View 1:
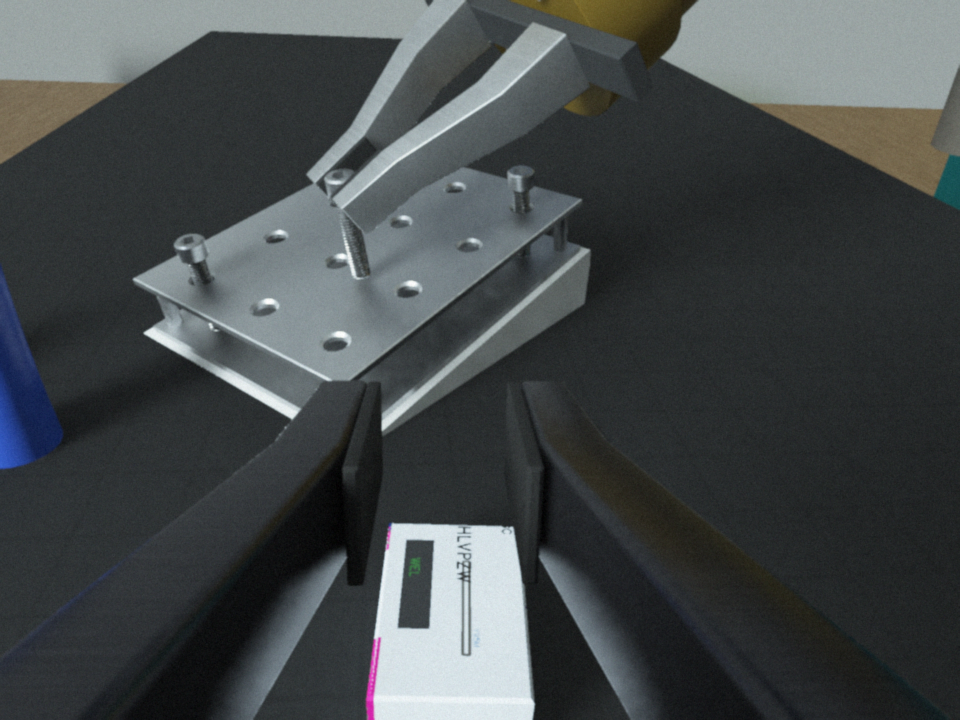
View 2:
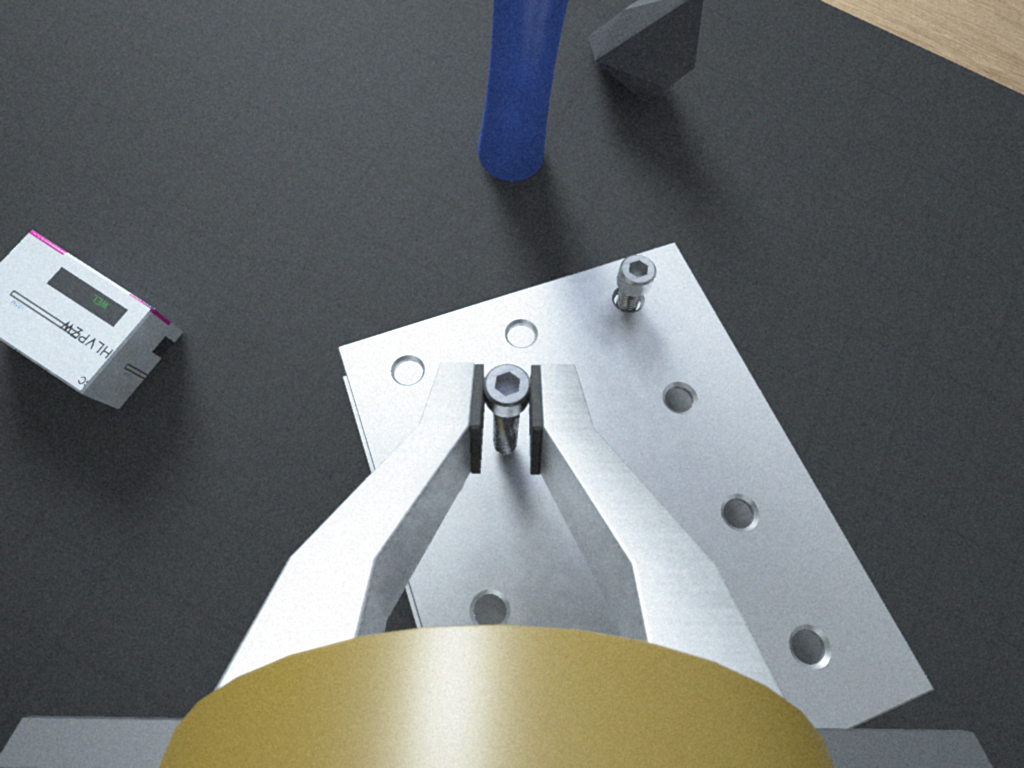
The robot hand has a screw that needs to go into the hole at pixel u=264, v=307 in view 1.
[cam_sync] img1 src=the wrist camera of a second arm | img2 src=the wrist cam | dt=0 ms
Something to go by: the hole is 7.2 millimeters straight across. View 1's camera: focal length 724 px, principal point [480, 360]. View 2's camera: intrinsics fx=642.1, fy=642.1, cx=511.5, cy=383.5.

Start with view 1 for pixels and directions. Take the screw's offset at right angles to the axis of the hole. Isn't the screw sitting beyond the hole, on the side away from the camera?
Yes

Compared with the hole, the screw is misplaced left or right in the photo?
Right
